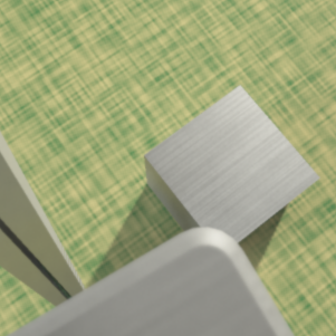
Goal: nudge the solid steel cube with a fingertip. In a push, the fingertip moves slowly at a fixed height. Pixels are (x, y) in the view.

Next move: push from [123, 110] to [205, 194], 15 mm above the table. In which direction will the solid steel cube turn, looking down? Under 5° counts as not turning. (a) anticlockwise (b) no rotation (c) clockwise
a
